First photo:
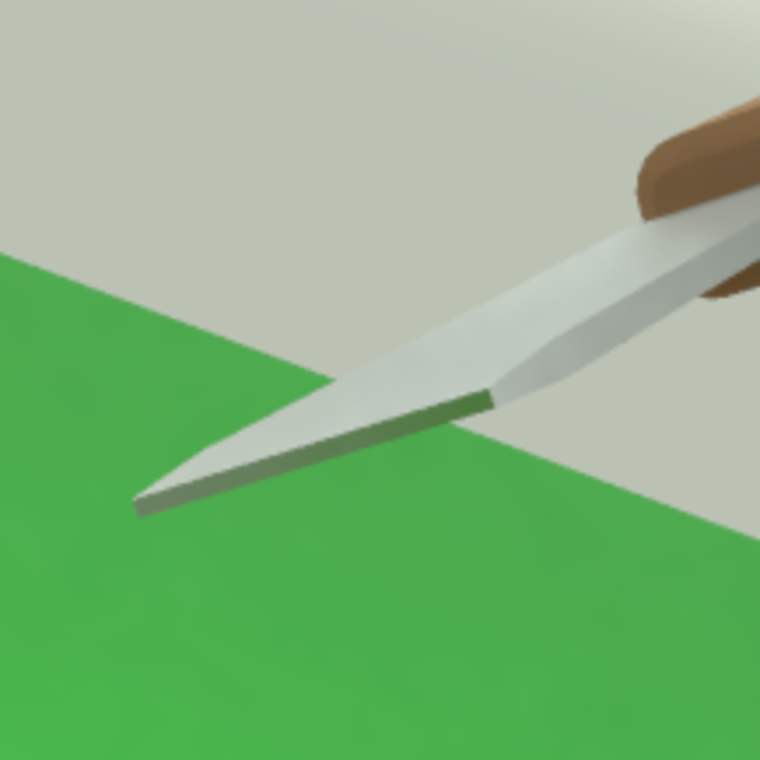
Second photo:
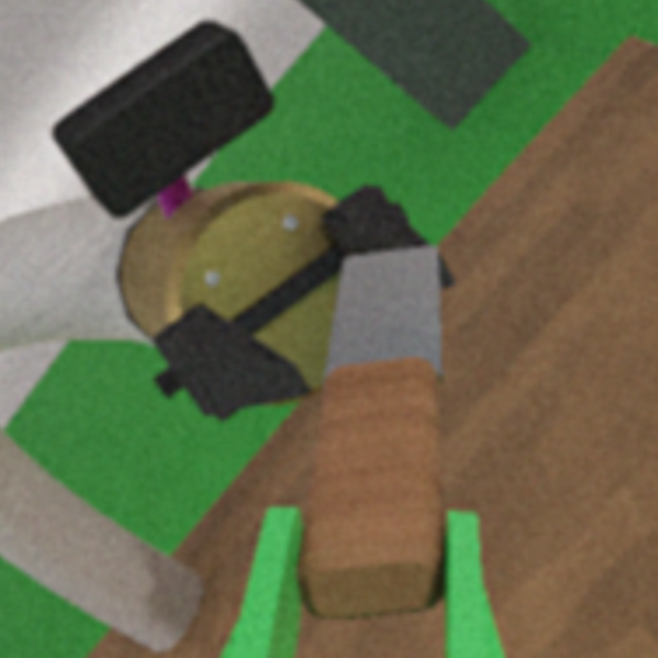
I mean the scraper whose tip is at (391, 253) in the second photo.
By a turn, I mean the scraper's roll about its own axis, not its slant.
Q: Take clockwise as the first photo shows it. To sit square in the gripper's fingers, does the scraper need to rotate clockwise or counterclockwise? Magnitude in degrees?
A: counterclockwise, 9°
